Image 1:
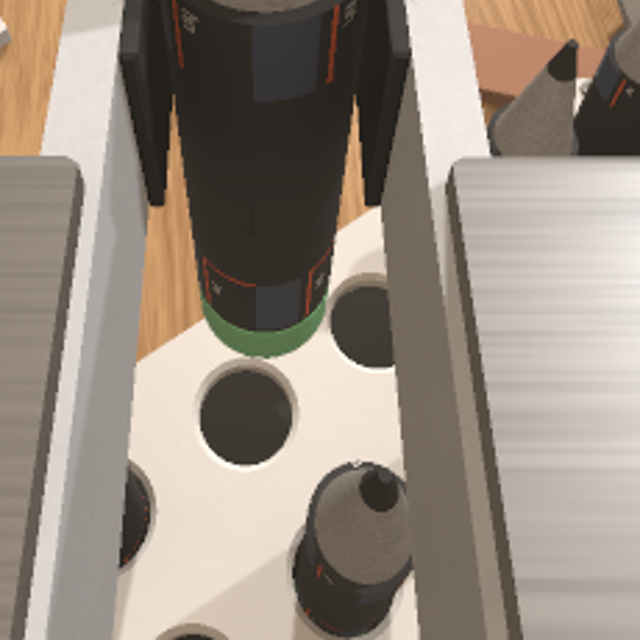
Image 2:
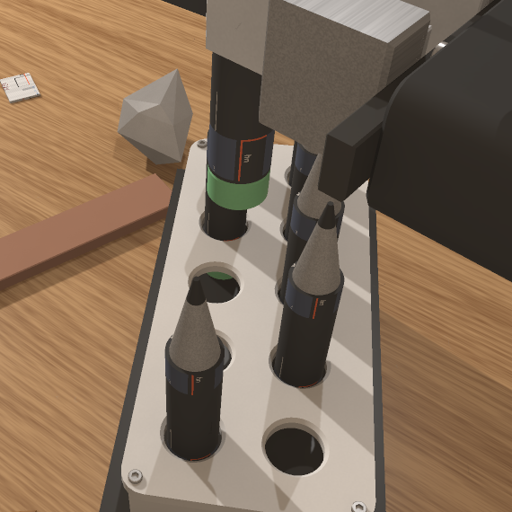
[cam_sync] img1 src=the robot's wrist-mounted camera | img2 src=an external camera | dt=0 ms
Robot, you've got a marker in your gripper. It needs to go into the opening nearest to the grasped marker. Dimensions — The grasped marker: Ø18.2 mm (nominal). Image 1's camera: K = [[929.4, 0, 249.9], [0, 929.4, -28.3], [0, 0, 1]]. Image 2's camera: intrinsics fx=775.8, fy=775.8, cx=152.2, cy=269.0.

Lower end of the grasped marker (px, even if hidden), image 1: (263, 296)
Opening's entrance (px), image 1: (245, 412)
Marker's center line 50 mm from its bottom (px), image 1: (264, 112)
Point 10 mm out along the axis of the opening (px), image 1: (244, 398)
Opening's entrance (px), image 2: (205, 351)
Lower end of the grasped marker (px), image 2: (237, 191)
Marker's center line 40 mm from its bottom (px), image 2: (245, 77)
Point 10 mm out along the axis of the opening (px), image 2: (205, 335)
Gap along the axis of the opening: 83 mm
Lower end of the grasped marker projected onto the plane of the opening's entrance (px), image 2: (225, 354)
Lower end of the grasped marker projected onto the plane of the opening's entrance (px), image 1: (264, 445)
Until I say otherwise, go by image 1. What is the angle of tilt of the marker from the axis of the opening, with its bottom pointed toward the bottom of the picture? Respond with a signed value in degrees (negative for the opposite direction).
0
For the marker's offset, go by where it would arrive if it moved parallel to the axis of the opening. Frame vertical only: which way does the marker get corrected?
Toward the top
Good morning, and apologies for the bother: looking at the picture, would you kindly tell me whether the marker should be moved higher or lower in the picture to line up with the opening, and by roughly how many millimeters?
Higher, by 7 mm
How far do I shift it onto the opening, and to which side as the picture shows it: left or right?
4 mm to the left
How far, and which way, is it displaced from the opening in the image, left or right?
4 mm right
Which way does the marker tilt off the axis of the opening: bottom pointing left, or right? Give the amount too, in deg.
0°
